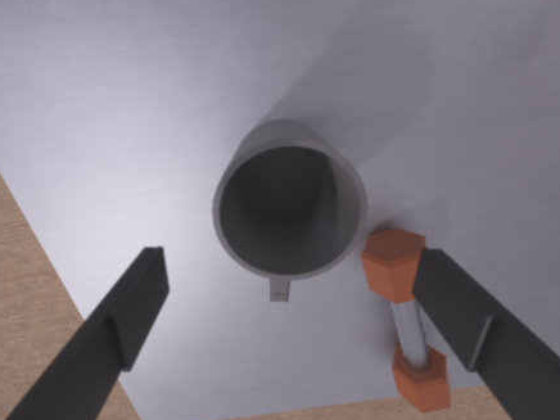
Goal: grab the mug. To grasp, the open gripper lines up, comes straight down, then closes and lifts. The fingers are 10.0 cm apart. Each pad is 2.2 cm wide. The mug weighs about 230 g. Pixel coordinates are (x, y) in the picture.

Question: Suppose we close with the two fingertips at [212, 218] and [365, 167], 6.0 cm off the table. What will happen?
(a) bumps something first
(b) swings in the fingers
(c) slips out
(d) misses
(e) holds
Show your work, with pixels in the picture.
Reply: Way in: clear.
The fingers overlap it by 3.3 cm from their tips.
Width at the pads: 7.8 cm
Once gripped, the pads press on it head-on.
Weight: about 230 g
Center of mass: [283, 192], 0.6 cm horizontally from the middle of where it's gripped
The pads can hold that.
Answer: e
